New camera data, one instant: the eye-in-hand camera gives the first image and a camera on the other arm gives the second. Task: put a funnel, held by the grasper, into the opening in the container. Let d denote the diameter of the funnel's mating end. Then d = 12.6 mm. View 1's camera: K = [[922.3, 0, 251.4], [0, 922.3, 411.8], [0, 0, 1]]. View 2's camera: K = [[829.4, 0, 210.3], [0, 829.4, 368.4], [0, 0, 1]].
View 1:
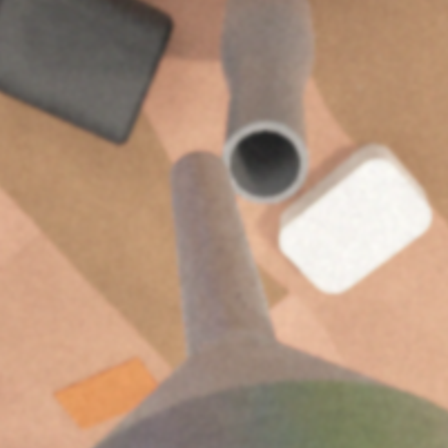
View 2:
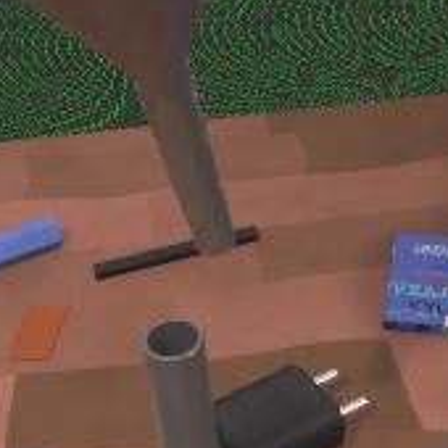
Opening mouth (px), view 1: x=265, y=164
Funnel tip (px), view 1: x=199, y=177
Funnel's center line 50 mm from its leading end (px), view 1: x=237, y=374
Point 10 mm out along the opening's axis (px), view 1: x=264, y=186
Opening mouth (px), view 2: x=172, y=338
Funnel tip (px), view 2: x=216, y=243
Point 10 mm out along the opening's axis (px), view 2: x=168, y=309
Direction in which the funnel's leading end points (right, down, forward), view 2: [0.25, 0.65, 0.72]
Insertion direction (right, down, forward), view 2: [0.08, 0.72, 0.69]
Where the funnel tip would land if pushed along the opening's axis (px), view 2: x=224, y=325
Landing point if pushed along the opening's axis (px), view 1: x=208, y=117
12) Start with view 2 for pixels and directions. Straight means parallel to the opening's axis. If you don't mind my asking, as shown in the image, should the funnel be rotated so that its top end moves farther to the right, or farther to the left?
Its top end should move 10° farther to the right.
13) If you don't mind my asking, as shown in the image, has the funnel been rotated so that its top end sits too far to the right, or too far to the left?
Its top end sits 10° too far to the left.
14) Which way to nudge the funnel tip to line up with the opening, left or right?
Left
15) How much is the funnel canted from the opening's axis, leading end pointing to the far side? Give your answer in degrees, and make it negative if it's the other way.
3
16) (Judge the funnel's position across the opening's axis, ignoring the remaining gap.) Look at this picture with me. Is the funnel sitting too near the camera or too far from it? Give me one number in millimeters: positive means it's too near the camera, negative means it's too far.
-2.5 mm
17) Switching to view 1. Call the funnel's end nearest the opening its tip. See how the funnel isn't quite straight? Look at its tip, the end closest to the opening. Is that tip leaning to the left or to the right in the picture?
Left
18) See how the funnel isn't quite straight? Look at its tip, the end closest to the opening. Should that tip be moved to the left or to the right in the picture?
Right
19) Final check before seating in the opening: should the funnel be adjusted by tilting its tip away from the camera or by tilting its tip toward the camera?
It should be adjusted by tilting its tip 5° away from the camera.
